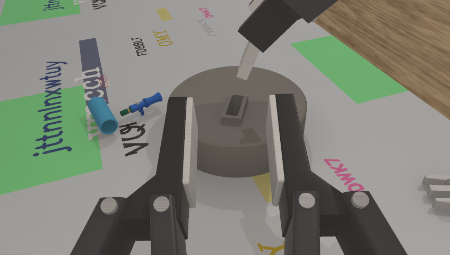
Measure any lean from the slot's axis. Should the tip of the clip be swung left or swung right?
It should be swung right.
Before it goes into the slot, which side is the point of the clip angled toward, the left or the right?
It's angled toward the left.
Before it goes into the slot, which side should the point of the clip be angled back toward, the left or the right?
It should be angled back toward the right.
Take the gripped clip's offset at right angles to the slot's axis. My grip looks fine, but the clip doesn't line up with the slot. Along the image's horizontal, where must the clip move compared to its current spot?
To the left of it.
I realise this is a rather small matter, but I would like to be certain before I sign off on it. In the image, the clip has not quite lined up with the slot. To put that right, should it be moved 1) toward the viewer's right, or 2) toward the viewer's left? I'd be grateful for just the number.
2
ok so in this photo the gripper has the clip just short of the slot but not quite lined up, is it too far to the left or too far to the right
too far to the right
